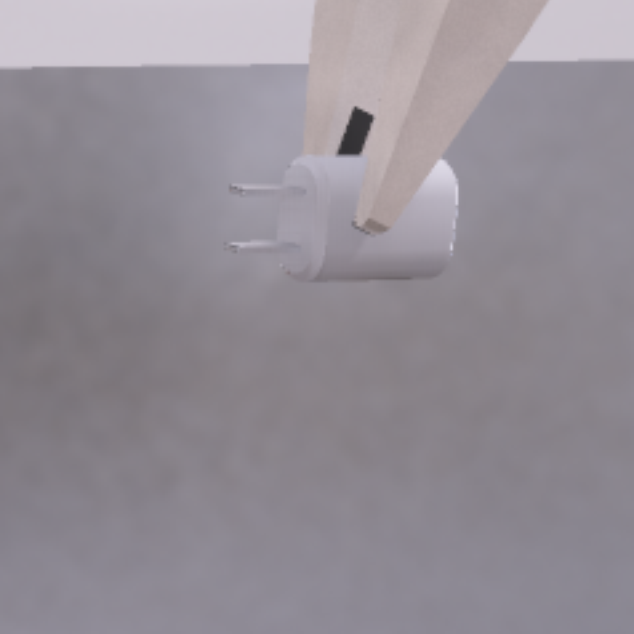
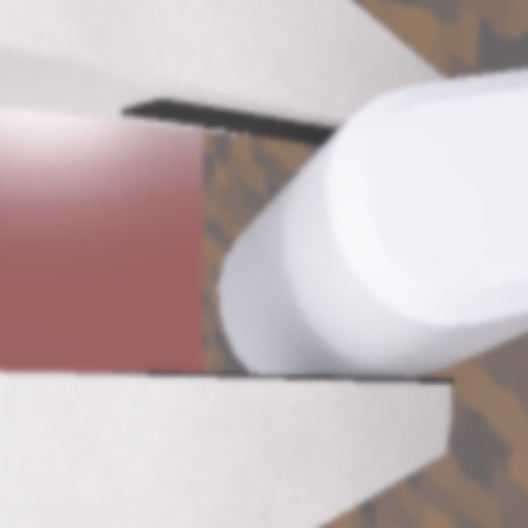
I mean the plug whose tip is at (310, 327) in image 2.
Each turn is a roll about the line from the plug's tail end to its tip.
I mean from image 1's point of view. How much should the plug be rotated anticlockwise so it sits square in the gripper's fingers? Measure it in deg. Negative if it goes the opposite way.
13
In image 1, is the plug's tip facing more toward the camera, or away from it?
Toward
